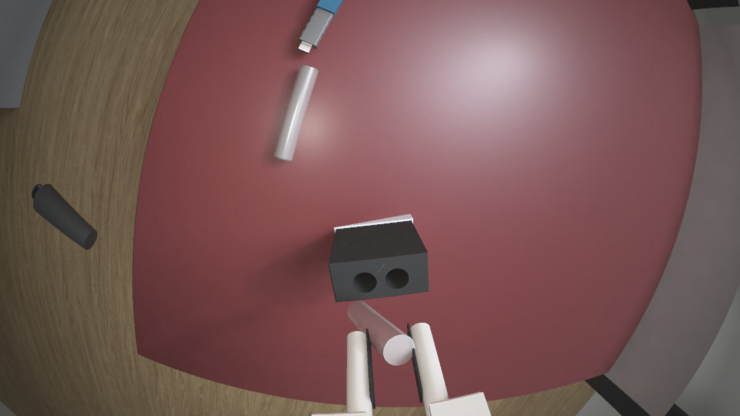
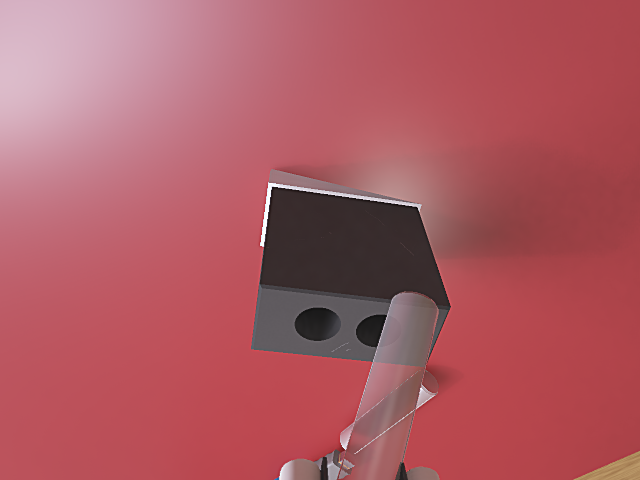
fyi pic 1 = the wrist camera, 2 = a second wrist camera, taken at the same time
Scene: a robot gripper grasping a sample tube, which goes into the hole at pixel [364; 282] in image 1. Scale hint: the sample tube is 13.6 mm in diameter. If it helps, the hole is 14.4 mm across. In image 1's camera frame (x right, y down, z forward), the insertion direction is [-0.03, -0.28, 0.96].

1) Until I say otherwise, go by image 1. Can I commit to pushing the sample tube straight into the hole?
No. Tilt the sample tube's tail end 15° left and 22° to the far side, pivoting on its leading end. Move the sample tube 0.0043 m right and 0.0176 m to the near side. Then guide it straight in.
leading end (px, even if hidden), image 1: (357, 311)
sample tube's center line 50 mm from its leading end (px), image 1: (385, 337)
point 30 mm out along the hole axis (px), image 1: (365, 312)
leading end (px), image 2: (415, 304)
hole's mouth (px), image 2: (378, 331)
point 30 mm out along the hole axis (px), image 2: (391, 412)
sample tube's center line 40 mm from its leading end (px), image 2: (378, 438)
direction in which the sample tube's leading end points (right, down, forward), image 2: [0.33, -0.74, 0.59]
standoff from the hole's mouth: 0.0049 m
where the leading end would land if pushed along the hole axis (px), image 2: (412, 292)
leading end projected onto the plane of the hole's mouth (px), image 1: (357, 306)
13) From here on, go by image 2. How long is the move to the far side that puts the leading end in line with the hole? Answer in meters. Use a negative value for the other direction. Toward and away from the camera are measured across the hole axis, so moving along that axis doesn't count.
0.0132
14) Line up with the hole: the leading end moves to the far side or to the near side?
far side
